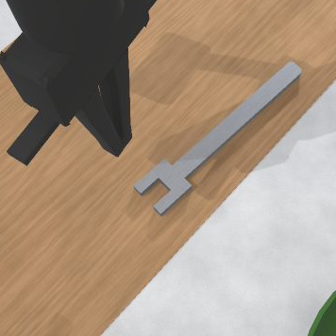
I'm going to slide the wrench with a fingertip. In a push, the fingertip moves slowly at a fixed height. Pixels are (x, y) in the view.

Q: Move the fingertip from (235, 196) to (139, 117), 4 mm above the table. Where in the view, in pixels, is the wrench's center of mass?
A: (218, 137)

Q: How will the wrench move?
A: It slides, and turns clockwise by about 40° (seen from above).
